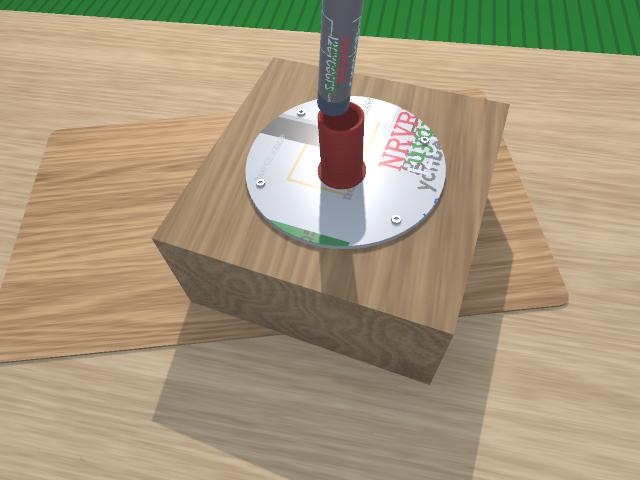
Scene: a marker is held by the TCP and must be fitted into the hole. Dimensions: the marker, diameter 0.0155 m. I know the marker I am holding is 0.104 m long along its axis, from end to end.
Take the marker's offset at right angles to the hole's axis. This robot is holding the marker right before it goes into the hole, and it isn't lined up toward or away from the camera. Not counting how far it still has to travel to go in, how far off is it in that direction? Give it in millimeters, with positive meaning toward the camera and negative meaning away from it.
-1 mm
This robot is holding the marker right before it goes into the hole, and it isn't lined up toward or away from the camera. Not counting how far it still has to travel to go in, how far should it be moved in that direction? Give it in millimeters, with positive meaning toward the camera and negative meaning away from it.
+1 mm
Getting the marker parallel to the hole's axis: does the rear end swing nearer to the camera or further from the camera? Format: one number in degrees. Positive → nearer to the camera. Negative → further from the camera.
-10
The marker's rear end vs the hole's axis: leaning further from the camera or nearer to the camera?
nearer
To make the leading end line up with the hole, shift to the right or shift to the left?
right
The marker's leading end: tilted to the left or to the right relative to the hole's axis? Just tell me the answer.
left
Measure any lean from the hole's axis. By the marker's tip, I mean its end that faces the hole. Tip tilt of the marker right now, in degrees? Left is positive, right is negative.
+5°
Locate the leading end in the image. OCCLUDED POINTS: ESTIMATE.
(333, 104)
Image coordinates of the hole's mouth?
(340, 115)
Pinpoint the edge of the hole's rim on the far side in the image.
(340, 103)
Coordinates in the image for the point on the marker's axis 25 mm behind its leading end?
(336, 66)
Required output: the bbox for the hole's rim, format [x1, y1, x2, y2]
[322, 103, 359, 128]
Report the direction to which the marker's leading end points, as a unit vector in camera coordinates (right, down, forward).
[-0.04, 0.40, 0.92]
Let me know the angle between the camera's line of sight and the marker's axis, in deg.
40
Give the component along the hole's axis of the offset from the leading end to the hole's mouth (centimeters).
0.6
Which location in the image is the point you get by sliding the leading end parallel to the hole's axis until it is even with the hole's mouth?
(333, 114)
